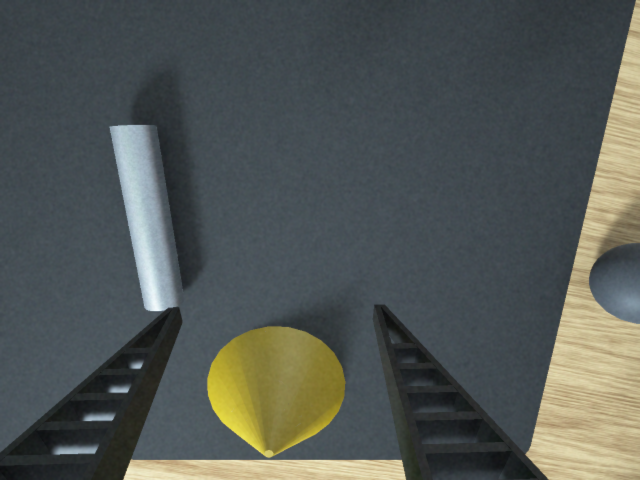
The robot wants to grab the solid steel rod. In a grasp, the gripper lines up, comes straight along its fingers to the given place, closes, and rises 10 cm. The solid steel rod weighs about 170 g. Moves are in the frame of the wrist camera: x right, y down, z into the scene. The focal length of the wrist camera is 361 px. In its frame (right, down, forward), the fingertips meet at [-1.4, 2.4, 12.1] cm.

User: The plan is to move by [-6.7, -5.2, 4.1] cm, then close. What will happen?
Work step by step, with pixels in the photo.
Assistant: Open fingertips: [65, 178] and [210, 178]
Their height above the table: 1.0 cm
Way in: clear.
The fingers overlap it by 1.0 cm from their tips.
Width at the pads: 1.8 cm
Once gripped, the pads press on it about 10° from head-on.
Weight: about 170 g
Center of mass: [150, 220]
The pads can hold that.
Answer: It's held firmly, and lifts cleanly.

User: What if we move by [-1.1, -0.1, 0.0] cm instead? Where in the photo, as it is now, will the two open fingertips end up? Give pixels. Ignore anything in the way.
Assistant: [146, 311] and [339, 309]

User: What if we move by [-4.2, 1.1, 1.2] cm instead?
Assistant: [78, 338] and [256, 335]

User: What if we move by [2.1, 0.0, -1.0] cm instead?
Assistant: [236, 321] and [445, 318]

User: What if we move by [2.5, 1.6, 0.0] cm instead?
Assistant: [256, 363] and [447, 359]

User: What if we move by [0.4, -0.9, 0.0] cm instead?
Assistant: [191, 287] and [383, 285]

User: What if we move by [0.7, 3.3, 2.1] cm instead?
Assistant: [221, 388] and [384, 384]
